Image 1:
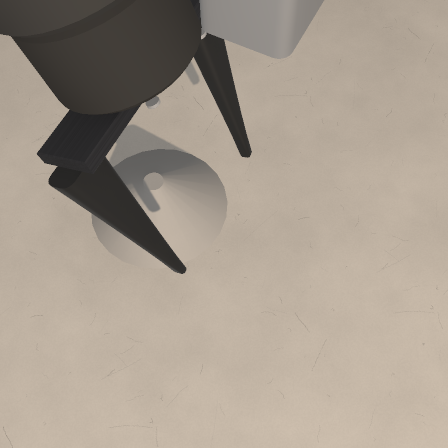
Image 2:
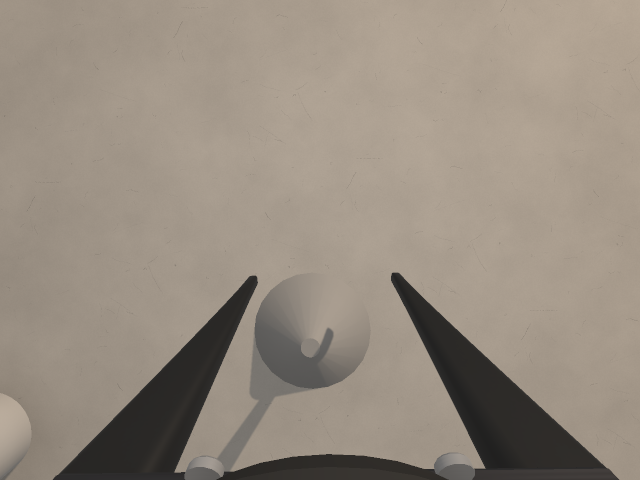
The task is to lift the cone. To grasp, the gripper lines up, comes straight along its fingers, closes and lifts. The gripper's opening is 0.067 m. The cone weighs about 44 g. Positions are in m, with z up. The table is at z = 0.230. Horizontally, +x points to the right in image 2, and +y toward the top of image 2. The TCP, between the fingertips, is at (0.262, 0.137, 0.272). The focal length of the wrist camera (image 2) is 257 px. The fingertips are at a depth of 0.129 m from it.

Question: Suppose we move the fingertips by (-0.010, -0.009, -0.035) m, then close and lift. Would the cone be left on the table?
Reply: Yes
